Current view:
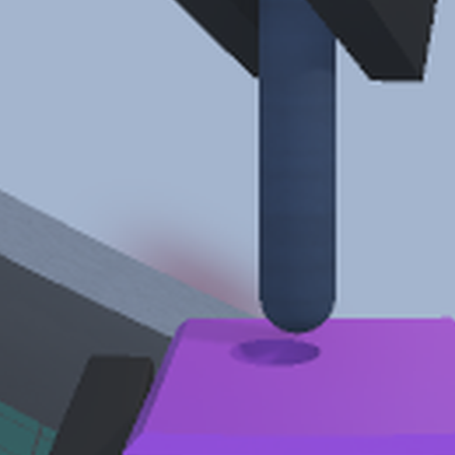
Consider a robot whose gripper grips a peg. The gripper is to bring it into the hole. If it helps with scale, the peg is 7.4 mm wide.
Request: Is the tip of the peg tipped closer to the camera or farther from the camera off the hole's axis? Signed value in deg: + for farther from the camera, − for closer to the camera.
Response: 0
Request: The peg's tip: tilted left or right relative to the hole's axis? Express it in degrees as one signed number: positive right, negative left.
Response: 0
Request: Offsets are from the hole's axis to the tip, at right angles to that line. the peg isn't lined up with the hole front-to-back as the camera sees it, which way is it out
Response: back, away from the camera
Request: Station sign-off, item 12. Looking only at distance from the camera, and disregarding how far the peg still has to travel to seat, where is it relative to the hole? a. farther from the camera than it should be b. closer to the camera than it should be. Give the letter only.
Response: a
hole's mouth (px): [275, 352]
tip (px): [297, 331]
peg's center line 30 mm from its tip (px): [297, 23]
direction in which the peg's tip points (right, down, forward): [0.00, 1.00, -0.05]
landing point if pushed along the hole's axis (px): [297, 339]
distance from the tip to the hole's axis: 0.46 cm
